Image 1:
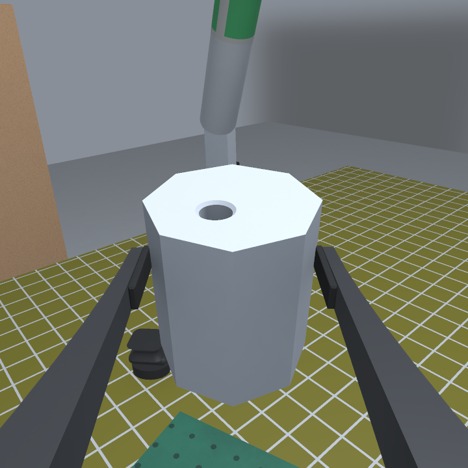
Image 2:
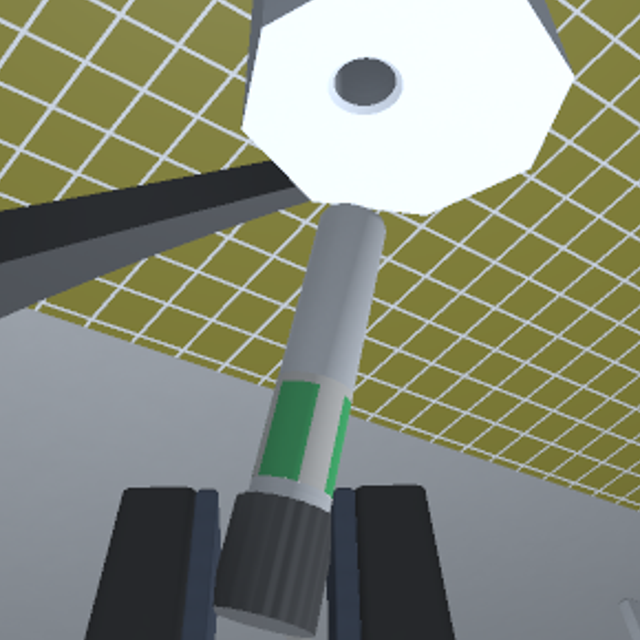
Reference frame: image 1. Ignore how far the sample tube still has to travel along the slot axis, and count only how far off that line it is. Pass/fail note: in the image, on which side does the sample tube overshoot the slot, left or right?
Right
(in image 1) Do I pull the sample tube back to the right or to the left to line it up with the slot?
left
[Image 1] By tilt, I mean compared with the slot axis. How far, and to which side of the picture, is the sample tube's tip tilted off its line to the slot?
9° to the left
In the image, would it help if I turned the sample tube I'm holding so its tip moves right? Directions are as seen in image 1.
Yes
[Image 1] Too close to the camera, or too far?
Too close.
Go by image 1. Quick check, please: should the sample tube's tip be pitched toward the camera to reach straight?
Yes
